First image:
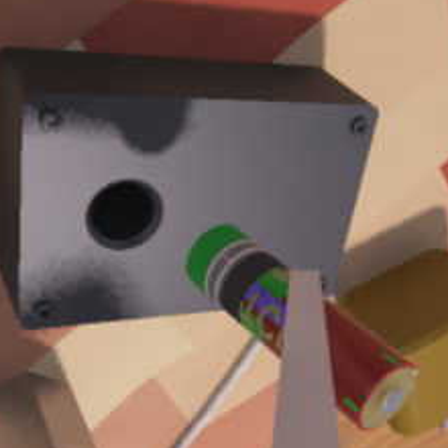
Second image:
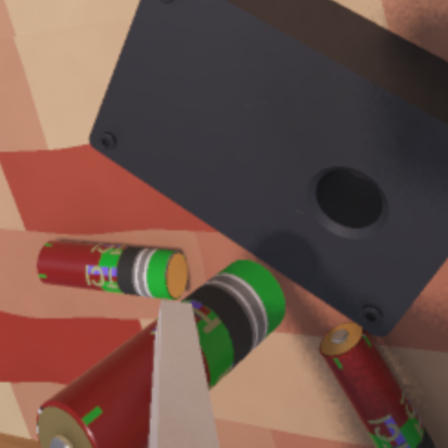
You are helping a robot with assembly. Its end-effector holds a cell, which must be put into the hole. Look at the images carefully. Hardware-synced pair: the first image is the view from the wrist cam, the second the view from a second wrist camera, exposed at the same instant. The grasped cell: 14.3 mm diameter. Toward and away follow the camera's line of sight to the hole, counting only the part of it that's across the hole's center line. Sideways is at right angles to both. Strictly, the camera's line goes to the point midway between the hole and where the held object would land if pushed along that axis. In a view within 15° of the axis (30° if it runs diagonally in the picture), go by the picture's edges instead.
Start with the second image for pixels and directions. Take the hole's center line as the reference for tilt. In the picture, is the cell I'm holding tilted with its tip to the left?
No
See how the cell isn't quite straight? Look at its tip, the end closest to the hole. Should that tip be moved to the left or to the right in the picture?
Left
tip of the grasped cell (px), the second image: (254, 293)
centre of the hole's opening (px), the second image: (346, 203)
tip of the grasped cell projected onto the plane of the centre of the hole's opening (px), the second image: (301, 206)
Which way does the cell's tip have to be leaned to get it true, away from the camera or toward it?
Toward
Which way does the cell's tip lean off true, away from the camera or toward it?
Away
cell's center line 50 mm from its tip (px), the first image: (388, 398)
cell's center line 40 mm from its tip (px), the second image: (114, 411)
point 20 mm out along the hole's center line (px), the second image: (323, 256)
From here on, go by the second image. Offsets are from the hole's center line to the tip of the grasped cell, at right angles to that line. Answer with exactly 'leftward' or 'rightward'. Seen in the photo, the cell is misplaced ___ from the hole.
leftward
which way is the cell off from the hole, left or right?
left
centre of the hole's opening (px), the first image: (125, 215)
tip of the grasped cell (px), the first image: (213, 254)
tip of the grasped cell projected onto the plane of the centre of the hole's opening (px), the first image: (161, 185)
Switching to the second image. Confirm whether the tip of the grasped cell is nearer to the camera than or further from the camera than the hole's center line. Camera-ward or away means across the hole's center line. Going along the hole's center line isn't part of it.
further
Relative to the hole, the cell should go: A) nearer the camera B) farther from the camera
A
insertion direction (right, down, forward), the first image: [-0.46, -0.56, 0.69]
